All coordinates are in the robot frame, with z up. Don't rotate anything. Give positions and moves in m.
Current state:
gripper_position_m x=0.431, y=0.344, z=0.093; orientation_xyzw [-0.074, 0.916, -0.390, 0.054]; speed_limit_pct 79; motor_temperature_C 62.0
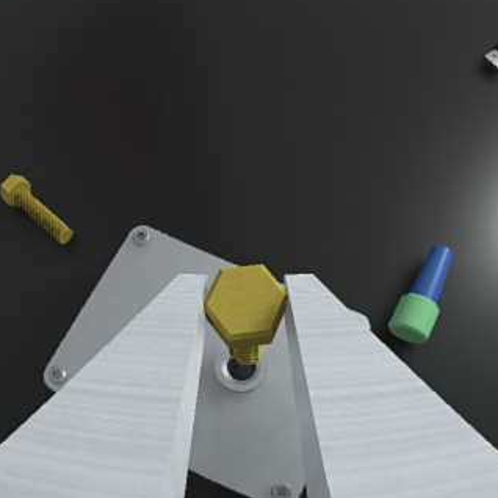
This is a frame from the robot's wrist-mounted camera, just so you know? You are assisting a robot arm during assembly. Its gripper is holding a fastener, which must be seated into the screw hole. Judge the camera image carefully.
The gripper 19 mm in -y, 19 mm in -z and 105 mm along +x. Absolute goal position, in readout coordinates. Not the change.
x=0.536, y=0.325, z=0.074
